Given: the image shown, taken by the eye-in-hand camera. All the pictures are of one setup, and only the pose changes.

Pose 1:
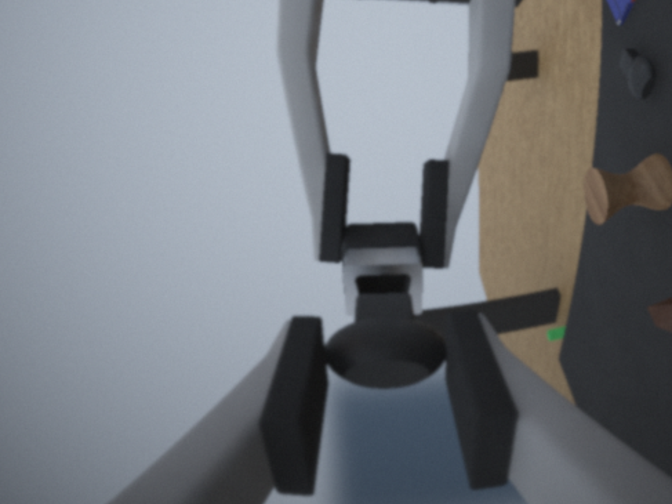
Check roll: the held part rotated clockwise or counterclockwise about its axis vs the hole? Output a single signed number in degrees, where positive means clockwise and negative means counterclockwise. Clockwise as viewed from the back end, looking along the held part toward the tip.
0
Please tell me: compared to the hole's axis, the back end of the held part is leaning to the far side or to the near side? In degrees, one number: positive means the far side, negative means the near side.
0
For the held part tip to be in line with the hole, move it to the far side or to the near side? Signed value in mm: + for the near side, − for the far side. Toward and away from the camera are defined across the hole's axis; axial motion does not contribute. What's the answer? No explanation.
0.0
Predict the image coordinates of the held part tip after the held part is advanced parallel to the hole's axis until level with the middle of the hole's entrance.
(383, 290)

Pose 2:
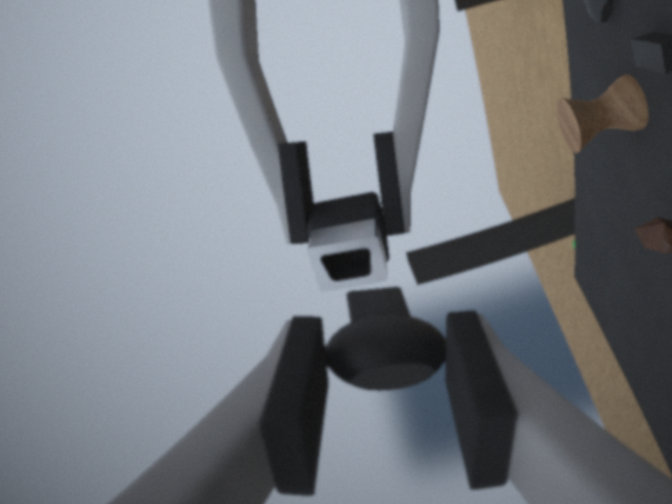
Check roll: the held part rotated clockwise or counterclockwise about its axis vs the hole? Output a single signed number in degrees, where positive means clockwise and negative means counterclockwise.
+10
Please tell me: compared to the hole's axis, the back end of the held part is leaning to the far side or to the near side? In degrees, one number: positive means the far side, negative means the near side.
-2
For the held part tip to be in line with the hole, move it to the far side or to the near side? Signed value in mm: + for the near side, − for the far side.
-3.6
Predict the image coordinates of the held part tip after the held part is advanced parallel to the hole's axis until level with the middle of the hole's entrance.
(372, 257)

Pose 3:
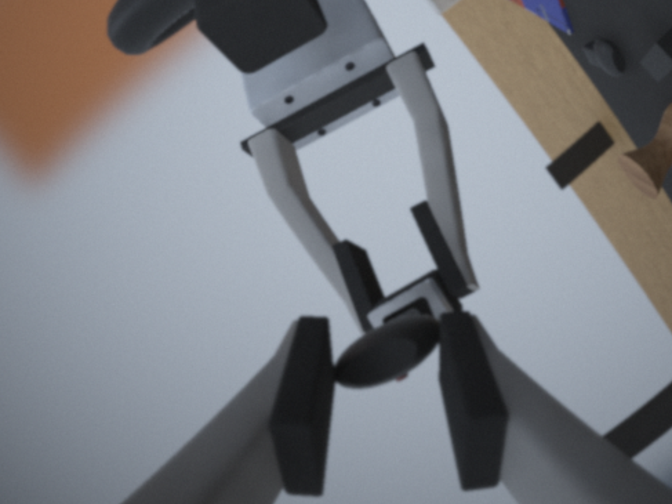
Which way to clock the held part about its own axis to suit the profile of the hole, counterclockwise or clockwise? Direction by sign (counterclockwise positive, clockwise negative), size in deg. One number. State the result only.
0
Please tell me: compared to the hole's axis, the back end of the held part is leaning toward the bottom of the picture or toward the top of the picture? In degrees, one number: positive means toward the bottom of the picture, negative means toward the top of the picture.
0
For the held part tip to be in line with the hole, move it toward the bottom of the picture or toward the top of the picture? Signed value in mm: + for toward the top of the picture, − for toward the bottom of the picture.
-0.3
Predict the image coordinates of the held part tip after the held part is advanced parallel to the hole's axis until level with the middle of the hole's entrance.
(411, 320)

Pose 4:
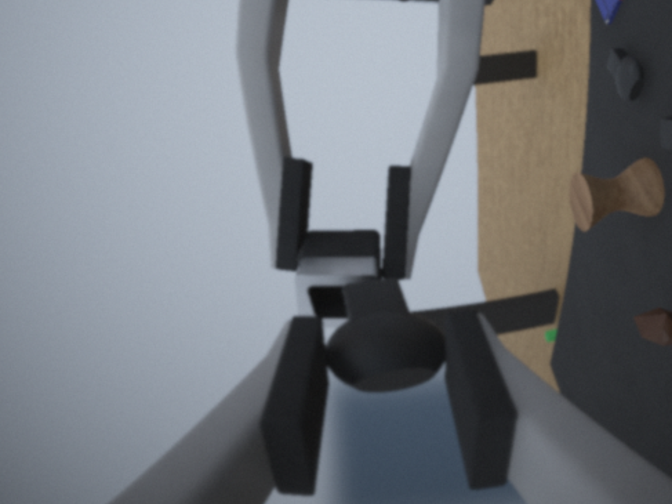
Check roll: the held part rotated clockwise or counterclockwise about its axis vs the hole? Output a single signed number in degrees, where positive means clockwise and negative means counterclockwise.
0
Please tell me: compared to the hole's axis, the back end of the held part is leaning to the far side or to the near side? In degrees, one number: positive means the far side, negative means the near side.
+13
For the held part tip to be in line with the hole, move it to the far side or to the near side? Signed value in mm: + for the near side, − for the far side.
-7.1
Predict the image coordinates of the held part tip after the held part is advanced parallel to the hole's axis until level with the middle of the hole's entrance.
(370, 285)

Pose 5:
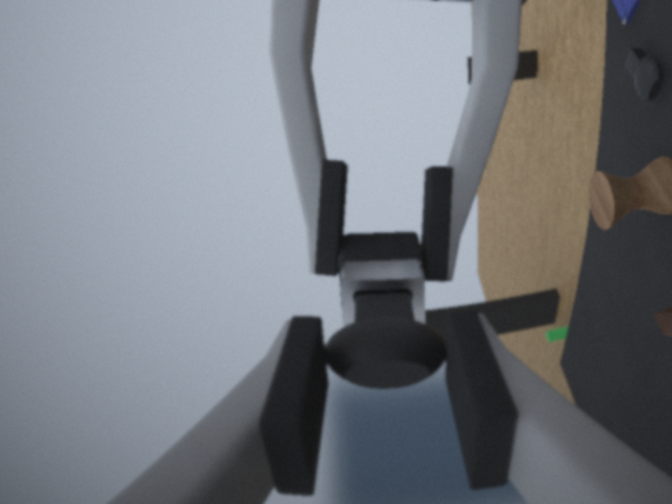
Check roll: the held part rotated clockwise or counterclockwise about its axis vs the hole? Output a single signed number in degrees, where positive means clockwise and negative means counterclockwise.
0
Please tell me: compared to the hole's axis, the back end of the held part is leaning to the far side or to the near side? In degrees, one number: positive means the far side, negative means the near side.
0
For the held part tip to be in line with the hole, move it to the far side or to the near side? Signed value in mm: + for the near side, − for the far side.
0.0
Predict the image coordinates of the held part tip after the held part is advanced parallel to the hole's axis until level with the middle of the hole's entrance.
(383, 306)

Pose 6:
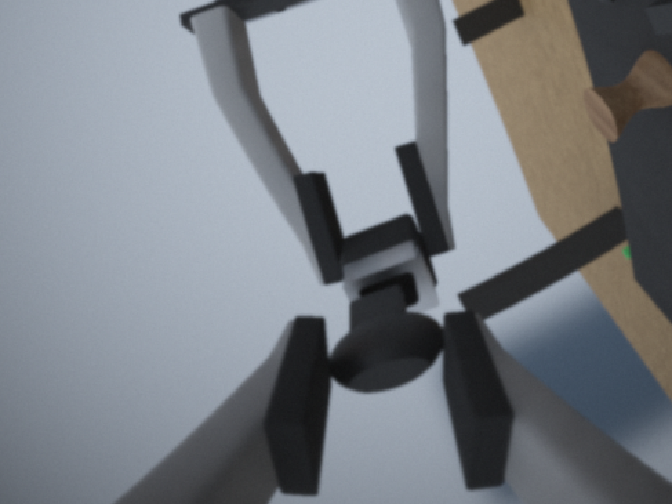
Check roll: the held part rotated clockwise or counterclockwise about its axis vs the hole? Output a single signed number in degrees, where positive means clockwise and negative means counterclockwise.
+1
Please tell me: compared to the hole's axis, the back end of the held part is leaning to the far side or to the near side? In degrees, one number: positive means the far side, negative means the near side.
+2
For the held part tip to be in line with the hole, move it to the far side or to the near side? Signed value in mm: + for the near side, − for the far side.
+1.2
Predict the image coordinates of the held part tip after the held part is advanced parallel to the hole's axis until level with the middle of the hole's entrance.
(380, 300)

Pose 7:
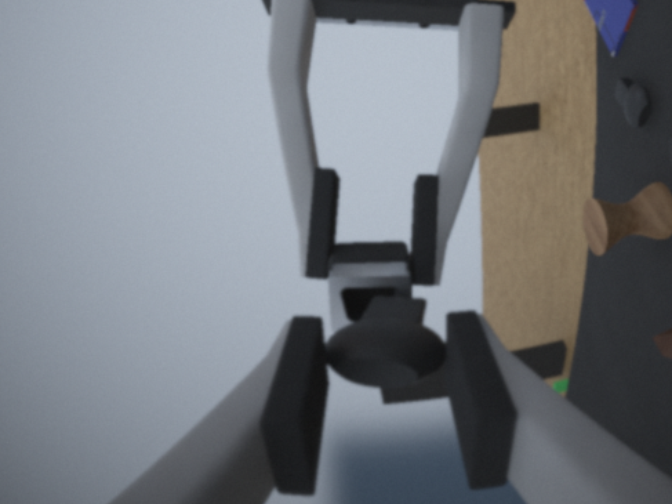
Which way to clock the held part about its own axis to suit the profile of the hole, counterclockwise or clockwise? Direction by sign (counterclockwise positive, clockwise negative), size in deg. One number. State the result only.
-1
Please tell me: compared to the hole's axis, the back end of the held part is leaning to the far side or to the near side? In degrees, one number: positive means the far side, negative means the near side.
+4
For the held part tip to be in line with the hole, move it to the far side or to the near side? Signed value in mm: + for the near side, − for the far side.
+0.7
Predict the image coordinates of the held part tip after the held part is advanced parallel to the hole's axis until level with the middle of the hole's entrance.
(399, 305)

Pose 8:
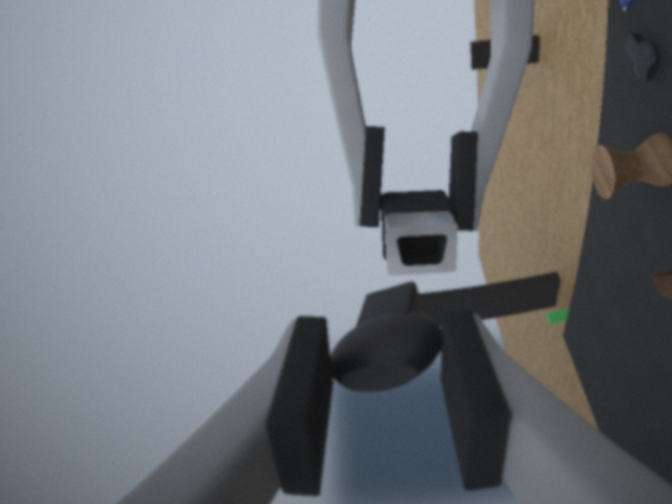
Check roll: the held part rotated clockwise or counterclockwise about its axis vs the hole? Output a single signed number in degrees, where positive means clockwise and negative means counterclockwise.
-24
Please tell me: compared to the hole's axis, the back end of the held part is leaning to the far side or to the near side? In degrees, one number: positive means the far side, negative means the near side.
+4
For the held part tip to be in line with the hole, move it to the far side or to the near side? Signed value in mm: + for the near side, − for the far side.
+1.0
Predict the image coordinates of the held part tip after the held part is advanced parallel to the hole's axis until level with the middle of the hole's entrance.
(392, 257)
